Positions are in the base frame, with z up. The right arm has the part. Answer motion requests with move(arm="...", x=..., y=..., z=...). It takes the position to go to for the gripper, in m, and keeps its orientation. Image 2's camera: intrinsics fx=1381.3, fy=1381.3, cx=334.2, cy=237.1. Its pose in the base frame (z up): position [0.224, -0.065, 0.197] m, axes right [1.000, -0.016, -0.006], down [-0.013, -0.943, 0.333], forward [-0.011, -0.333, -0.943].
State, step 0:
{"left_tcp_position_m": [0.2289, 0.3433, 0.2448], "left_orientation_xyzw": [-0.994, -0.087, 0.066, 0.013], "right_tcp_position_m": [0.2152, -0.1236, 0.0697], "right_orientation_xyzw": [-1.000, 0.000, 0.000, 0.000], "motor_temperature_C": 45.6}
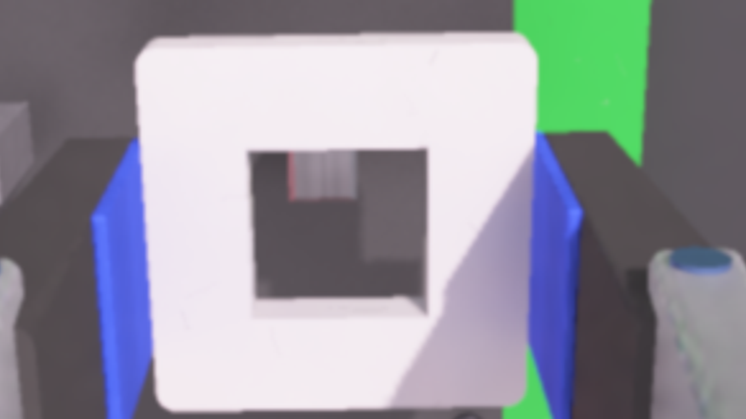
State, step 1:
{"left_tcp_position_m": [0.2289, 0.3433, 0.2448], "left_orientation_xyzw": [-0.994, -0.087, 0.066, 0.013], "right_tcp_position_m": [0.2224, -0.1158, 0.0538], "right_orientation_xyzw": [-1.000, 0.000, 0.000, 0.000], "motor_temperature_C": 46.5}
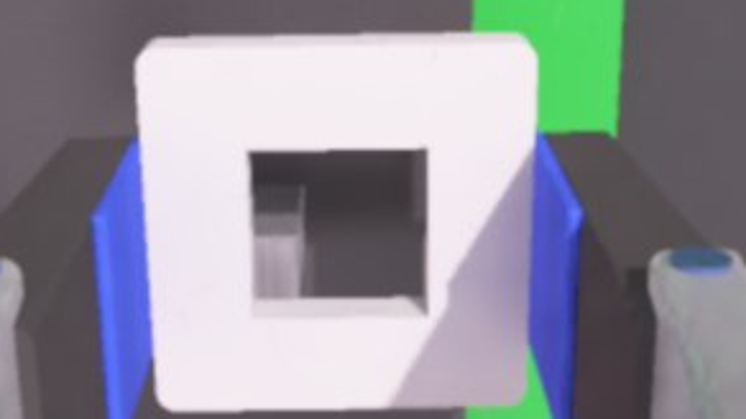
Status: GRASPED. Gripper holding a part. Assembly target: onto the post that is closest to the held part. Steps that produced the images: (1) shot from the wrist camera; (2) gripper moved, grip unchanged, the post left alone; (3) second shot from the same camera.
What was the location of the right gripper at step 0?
[0.2152, -0.1236, 0.0697]
